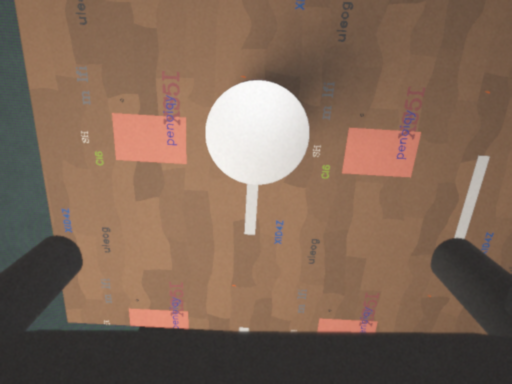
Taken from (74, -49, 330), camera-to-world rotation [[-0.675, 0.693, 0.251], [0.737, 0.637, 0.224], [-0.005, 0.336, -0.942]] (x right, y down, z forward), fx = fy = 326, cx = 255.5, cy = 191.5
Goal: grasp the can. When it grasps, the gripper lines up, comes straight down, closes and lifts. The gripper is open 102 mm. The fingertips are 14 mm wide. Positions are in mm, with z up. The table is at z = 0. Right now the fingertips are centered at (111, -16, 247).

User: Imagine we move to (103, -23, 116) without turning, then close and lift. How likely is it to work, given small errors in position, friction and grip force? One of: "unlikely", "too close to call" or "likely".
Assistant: likely
